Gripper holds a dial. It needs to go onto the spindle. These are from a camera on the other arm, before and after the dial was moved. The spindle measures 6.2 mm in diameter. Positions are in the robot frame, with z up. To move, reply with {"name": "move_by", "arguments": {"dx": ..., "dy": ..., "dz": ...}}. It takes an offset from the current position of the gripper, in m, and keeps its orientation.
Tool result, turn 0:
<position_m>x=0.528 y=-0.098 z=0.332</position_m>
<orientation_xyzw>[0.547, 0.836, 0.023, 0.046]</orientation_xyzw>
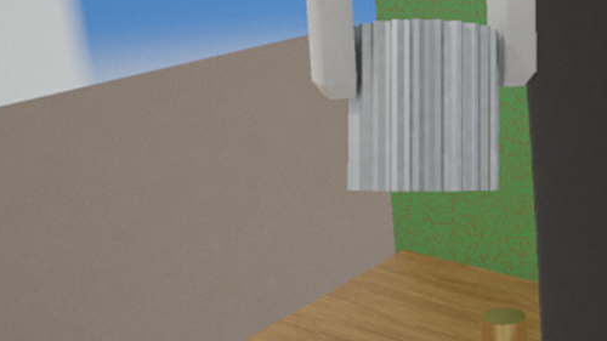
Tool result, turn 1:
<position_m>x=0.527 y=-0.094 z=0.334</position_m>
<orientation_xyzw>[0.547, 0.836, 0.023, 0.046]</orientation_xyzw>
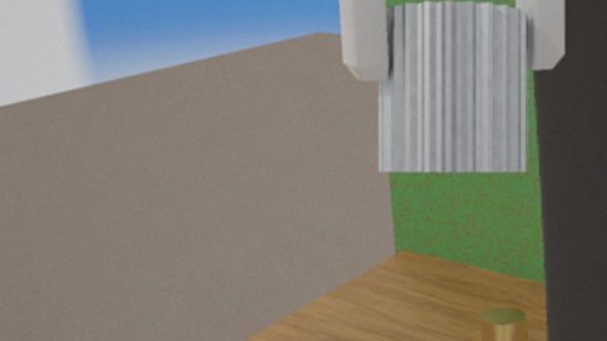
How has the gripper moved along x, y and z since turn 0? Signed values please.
x=-0.001 y=0.004 z=0.002
